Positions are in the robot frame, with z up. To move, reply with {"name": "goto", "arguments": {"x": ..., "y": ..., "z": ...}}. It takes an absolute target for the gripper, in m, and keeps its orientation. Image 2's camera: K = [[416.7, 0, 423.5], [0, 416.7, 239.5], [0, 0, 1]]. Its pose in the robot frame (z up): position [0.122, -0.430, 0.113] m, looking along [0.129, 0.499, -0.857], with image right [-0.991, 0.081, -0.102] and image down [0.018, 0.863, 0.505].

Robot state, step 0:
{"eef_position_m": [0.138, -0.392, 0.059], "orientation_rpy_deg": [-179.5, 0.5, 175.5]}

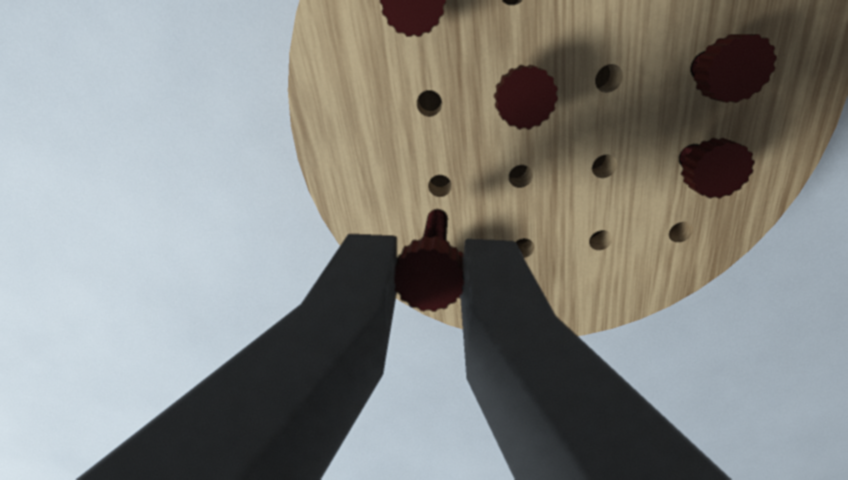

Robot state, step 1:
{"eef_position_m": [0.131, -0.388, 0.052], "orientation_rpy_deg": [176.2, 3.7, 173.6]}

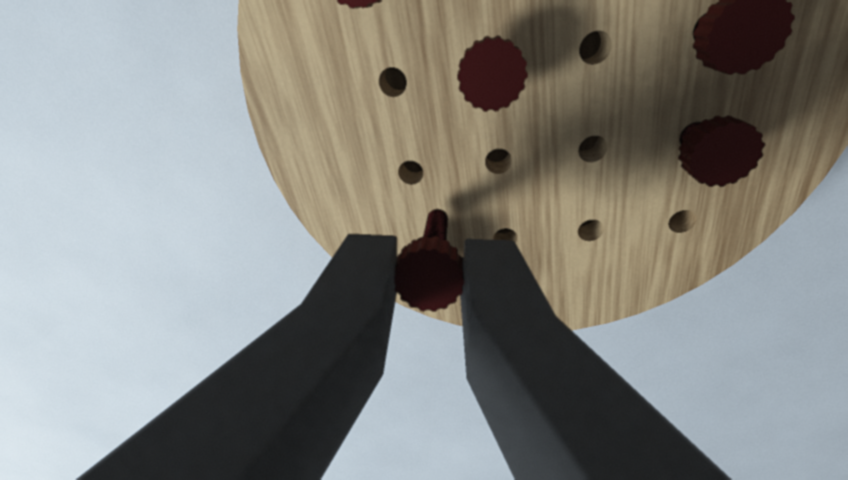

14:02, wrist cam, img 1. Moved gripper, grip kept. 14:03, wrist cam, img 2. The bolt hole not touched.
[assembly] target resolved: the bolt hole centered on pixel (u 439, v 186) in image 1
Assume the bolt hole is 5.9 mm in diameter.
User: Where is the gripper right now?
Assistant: [0.131, -0.388, 0.052]

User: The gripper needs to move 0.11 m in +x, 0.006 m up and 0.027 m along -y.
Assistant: {"name": "goto", "arguments": {"x": 0.241, "y": -0.415, "z": 0.058}}

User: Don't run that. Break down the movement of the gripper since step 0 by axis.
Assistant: [-0.007, 0.004, -0.007]

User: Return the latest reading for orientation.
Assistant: [176.2, 3.7, 173.6]
